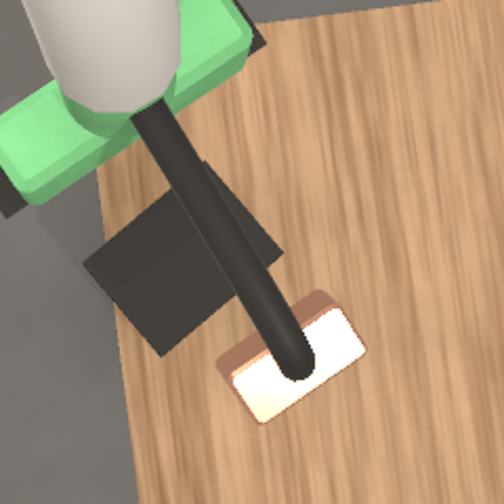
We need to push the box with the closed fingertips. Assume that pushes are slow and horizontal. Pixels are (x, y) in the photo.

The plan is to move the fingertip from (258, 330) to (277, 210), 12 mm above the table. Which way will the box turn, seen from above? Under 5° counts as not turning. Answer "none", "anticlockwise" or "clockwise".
anticlockwise
